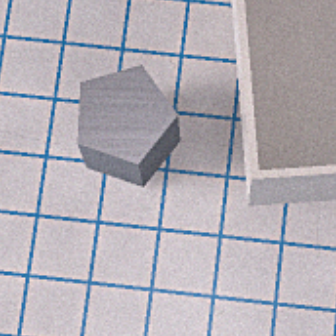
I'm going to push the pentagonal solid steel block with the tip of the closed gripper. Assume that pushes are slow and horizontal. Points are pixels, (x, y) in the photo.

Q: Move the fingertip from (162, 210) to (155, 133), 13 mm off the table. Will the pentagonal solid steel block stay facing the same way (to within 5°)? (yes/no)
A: no
